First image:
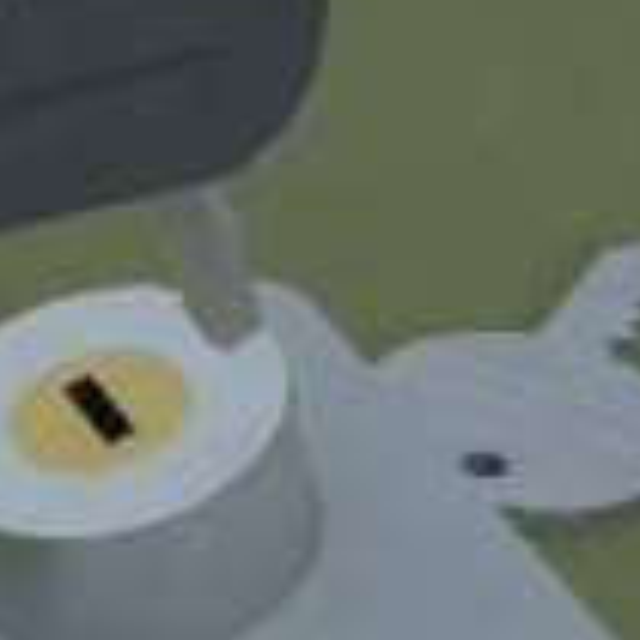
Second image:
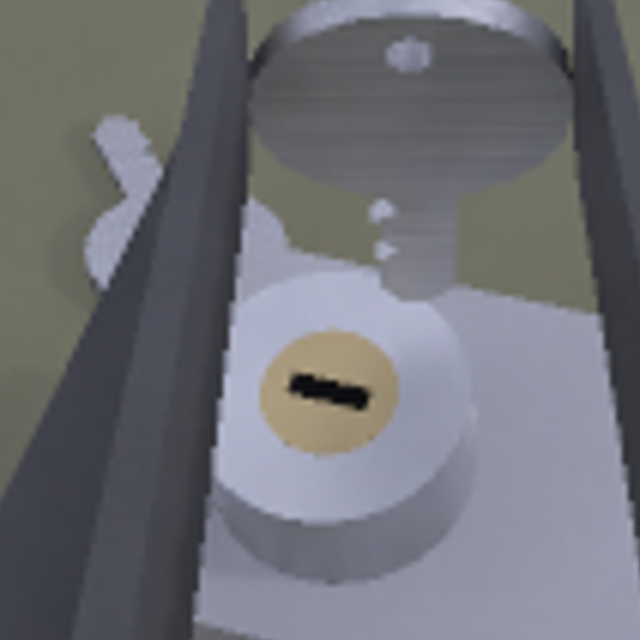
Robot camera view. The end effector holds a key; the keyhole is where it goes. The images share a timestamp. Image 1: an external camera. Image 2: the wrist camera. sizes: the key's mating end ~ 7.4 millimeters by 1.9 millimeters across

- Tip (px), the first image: (226, 340)
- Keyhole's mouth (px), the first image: (99, 410)
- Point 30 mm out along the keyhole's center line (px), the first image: (4, 105)
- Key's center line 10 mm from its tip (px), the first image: (198, 243)
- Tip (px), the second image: (414, 294)
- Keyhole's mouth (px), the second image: (329, 391)
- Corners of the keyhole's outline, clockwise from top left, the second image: (293, 371), (372, 389), (365, 411), (285, 393)
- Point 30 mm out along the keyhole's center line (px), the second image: (293, 220)
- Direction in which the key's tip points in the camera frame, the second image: [0.03, 0.58, 0.81]
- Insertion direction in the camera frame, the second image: [0.09, 0.61, 0.79]
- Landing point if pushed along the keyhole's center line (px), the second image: (419, 330)
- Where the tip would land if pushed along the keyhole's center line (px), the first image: (246, 408)
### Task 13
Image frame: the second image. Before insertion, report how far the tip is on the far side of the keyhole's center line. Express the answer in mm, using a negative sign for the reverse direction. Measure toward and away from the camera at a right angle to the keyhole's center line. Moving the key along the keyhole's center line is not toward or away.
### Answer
+5
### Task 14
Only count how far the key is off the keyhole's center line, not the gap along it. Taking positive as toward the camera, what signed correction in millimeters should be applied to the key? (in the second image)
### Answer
+5 mm
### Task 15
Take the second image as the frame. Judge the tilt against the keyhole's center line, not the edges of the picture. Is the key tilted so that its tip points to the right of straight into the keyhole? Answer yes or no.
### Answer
no
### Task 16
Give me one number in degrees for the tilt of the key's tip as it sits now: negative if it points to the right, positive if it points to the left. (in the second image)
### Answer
+3°
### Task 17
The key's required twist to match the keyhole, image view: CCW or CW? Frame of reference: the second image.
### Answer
CW
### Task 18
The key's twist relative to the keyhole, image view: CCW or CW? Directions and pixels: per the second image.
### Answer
CCW
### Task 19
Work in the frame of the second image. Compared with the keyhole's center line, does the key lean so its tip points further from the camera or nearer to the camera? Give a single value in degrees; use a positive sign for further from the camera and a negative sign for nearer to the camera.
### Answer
+2
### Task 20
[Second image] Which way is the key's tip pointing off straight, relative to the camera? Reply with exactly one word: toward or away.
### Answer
away
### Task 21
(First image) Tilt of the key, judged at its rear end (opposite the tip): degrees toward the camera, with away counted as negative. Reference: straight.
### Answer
4°
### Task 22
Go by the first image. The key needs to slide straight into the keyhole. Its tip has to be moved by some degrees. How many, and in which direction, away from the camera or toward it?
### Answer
4 degrees, toward the camera.
